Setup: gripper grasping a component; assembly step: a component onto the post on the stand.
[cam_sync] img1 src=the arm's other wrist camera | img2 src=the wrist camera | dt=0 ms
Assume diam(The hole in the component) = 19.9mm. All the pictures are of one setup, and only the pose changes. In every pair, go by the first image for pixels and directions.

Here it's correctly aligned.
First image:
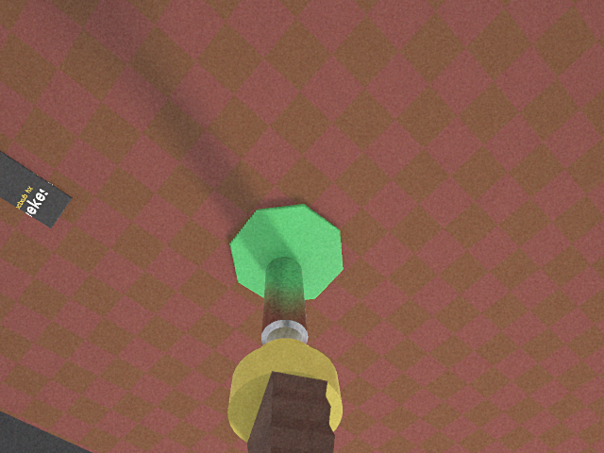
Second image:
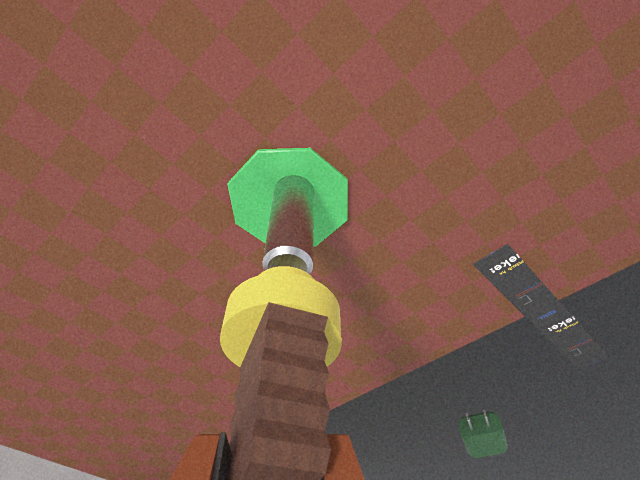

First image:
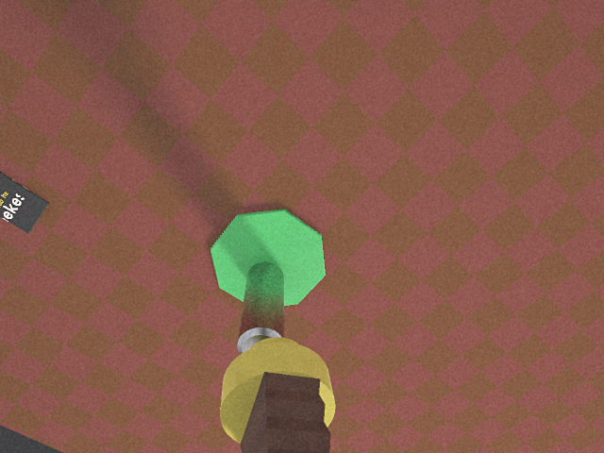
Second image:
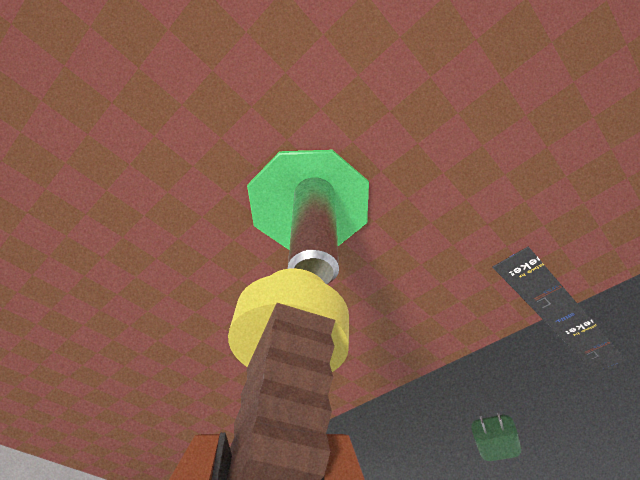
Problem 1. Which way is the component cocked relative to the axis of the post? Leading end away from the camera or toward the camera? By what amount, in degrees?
1° toward
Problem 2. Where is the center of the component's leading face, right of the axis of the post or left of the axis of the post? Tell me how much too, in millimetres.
6 mm right
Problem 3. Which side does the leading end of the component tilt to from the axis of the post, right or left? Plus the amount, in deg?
4° left
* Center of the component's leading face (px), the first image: [275, 360]
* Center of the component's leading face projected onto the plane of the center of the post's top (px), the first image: [275, 345]

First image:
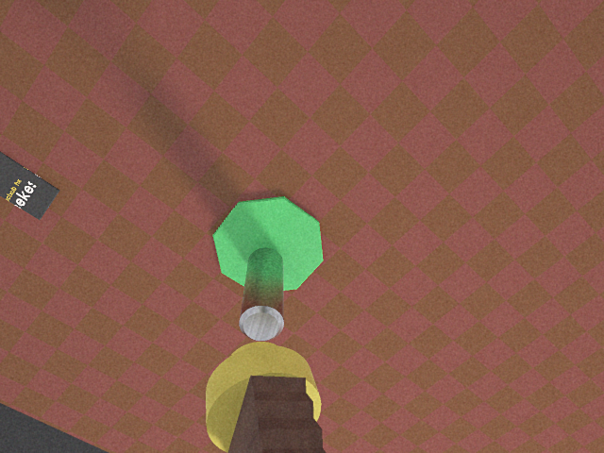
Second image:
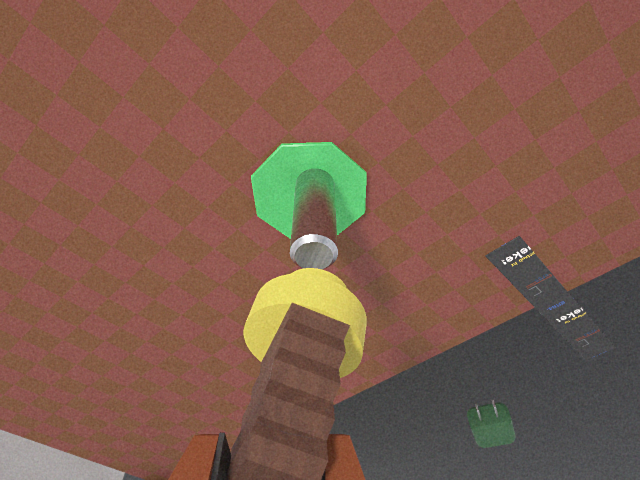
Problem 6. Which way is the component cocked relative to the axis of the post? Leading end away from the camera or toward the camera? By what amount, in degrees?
2° away
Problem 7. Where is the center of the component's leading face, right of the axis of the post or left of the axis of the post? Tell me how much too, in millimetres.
1 mm left
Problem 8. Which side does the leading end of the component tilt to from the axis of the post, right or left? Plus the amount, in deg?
10° left
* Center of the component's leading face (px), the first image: [256, 365]
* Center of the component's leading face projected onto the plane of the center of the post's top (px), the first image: [259, 329]
